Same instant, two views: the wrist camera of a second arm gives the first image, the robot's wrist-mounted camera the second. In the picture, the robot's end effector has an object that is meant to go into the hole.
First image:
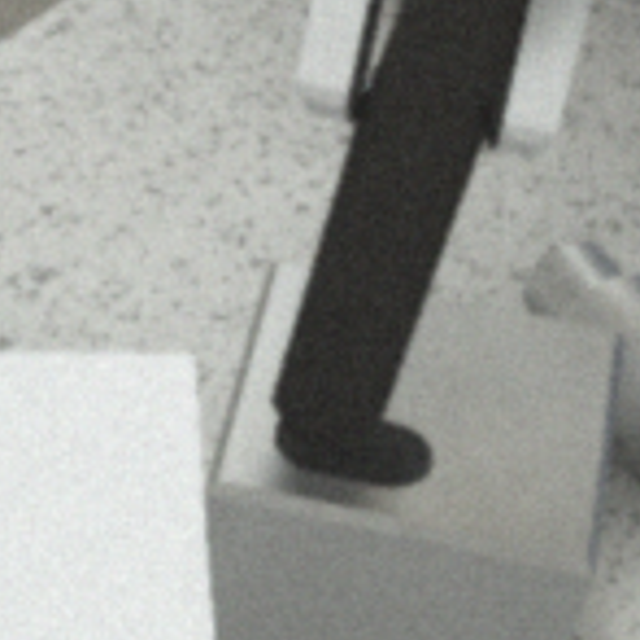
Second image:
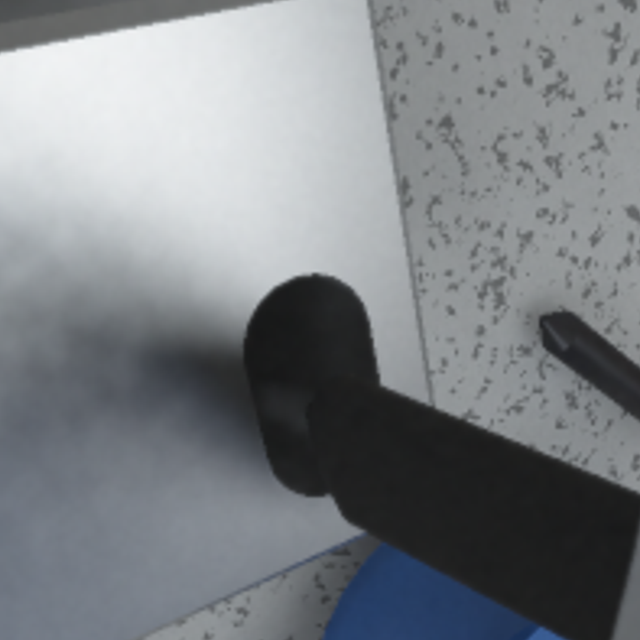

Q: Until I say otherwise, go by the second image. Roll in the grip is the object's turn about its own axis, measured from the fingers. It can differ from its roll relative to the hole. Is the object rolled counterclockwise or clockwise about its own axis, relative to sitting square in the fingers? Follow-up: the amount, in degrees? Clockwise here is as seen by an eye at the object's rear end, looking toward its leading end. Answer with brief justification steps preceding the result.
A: Across its leading end, its midline runs from (319, 396) to (342, 483)
Square in the fingers, that would run from (319, 396) to (342, 483)
So it's rolled about 0°
=> 0 degrees

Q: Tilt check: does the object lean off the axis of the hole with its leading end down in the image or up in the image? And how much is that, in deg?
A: Down, 4 degrees

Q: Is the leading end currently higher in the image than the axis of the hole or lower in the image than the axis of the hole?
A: Lower

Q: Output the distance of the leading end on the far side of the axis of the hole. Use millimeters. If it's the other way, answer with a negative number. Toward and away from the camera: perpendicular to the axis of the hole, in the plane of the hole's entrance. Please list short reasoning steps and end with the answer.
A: The second image: leading end at (330, 440), hole at (318, 389)
The first image: leading end at (317, 434), hole at (353, 446)
Let g be the gap along the axis, d the offset away from the second image's camera, and s the offset downward in the second image
s ≈ 3.2 mm
In the second image it looks 2.9 mm out along the axis: 0.6 g + 0.8 d - 0.02 s = 2.9
In the first image it looks 0.6 mm out along the axis: 0.72 g - 0.46 d + 0.52 s = 0.6
Solving: g = 0.6 mm, d = 3.3 mm
=> 3.3

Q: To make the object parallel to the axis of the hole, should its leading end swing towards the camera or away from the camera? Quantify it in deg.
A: Towards, 4 degrees

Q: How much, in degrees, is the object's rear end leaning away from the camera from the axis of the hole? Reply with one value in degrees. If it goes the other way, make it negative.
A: -4
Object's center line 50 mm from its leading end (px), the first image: (426, 109)
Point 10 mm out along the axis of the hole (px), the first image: (365, 387)
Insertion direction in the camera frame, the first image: [-0.07, 0.66, 0.75]
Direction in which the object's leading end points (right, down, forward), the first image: [-0.16, 0.64, 0.75]
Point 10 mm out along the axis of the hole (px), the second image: (387, 429)
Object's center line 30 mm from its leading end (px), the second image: (548, 544)
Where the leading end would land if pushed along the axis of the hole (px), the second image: (327, 438)
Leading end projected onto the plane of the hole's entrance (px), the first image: (317, 438)

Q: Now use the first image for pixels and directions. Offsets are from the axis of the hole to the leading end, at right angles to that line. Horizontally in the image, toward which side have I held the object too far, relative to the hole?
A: The left.

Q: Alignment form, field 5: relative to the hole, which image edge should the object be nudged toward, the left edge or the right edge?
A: Right edge
